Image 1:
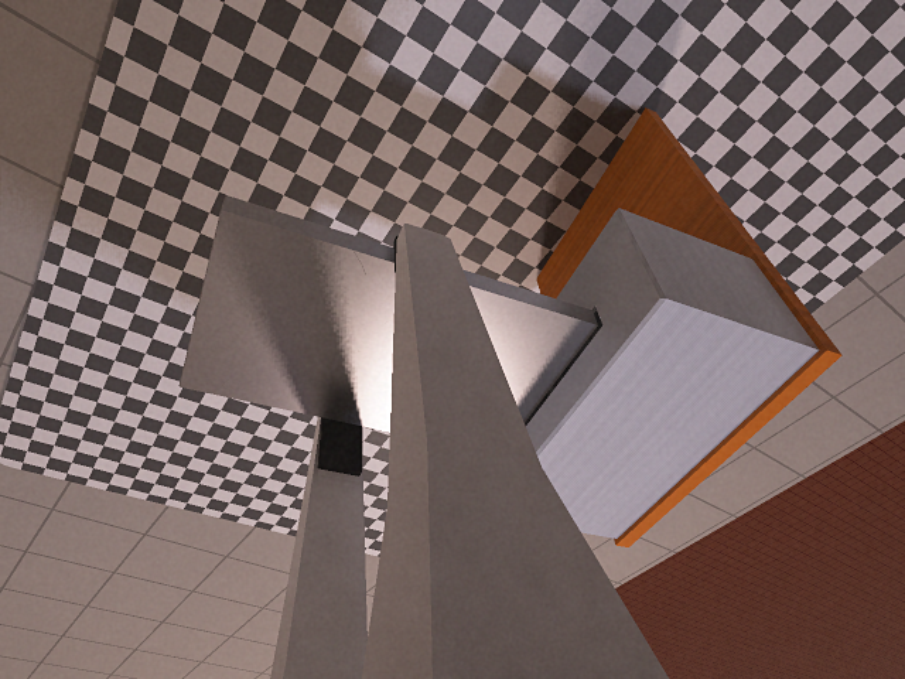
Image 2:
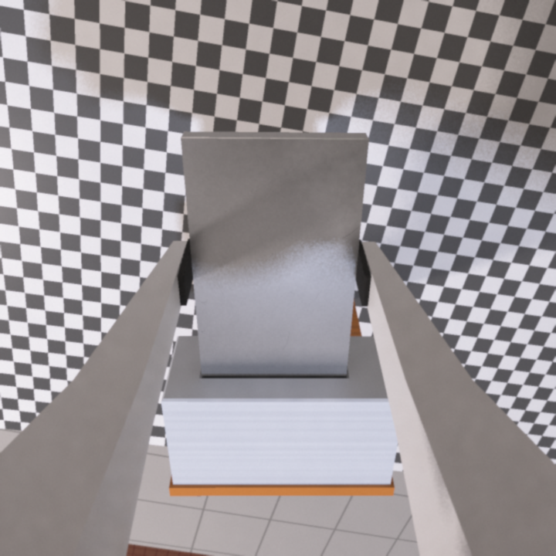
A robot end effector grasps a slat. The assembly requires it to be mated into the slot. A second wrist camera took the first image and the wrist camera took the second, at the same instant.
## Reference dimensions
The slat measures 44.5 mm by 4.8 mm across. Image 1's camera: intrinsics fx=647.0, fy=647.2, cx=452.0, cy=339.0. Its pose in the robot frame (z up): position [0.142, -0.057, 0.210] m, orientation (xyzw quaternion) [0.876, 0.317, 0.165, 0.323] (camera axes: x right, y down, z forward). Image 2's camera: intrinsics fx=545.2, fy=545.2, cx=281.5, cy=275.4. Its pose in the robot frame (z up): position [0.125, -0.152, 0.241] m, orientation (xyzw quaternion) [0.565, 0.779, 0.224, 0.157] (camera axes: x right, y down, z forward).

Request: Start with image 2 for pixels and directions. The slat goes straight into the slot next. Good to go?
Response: Yes. It's lined up and straight, so slide it straight in.
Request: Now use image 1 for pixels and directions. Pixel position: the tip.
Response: (543, 388)
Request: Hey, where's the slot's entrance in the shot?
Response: (544, 388)
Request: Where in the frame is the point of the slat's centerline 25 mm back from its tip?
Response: (441, 362)
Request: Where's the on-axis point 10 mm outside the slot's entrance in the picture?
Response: (504, 378)
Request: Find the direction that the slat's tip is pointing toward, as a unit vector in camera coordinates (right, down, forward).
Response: [0.91, 0.25, 0.33]
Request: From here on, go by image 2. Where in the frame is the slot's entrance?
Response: (274, 371)
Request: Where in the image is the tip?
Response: (274, 370)
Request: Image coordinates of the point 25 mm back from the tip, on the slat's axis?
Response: (274, 305)
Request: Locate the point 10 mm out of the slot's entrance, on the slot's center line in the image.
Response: (274, 346)
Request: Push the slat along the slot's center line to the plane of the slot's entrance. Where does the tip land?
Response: (274, 371)
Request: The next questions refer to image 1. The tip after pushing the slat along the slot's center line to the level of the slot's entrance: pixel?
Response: (543, 388)
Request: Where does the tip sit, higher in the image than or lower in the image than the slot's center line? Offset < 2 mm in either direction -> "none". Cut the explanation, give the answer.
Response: none
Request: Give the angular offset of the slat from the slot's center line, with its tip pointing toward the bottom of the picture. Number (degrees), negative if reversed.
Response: 0
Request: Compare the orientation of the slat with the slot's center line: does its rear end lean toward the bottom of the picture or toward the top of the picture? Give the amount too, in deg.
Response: 0 degrees
